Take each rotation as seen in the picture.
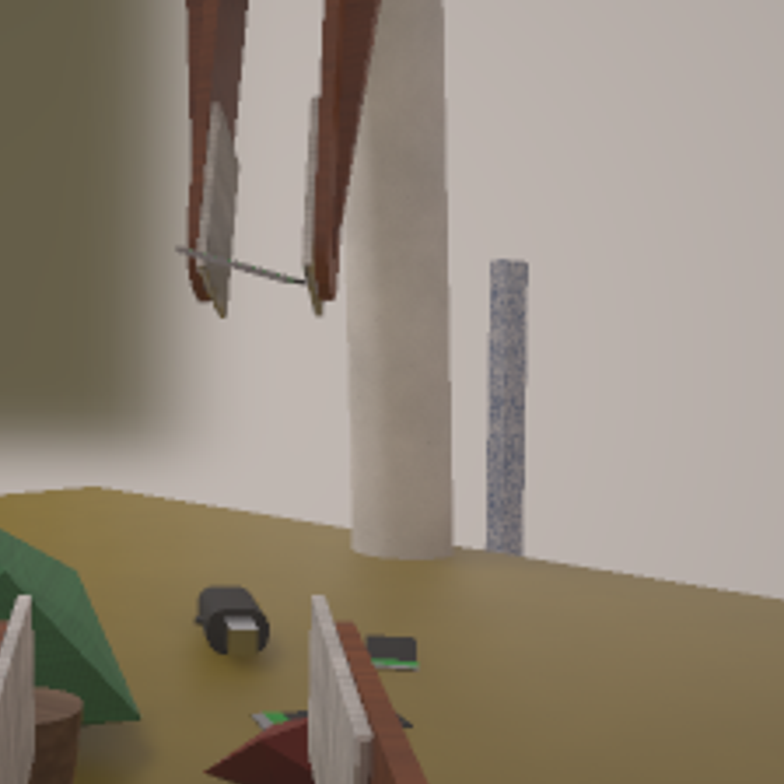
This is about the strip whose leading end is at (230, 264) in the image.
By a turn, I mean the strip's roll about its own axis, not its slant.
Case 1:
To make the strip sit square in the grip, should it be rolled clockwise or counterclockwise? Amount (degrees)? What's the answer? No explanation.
17° counterclockwise
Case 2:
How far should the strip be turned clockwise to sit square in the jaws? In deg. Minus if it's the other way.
-17
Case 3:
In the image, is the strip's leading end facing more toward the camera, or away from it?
Toward
